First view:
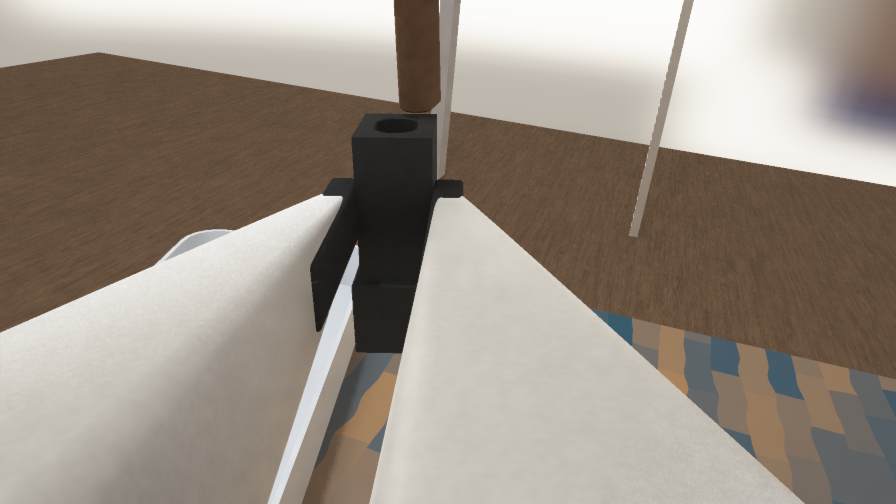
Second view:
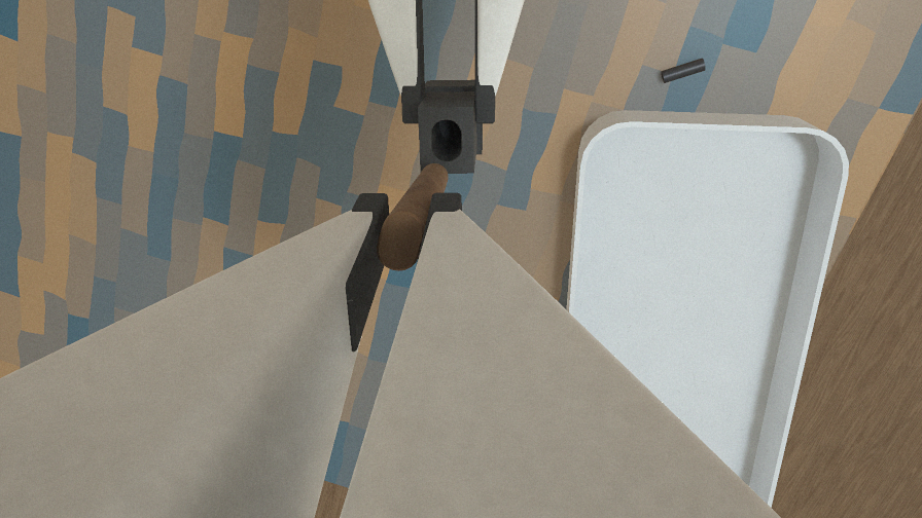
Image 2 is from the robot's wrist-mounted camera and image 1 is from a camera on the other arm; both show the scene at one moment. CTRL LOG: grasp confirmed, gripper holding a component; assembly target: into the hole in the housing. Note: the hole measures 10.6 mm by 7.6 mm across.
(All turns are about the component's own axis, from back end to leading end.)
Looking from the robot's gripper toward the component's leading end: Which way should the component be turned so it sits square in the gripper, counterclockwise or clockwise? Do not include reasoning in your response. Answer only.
counterclockwise
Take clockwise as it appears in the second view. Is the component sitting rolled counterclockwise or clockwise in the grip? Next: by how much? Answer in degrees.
clockwise, 18°
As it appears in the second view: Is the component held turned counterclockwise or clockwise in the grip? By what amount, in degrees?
clockwise, 18°
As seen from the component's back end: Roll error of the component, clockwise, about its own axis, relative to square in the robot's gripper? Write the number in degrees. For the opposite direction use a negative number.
18
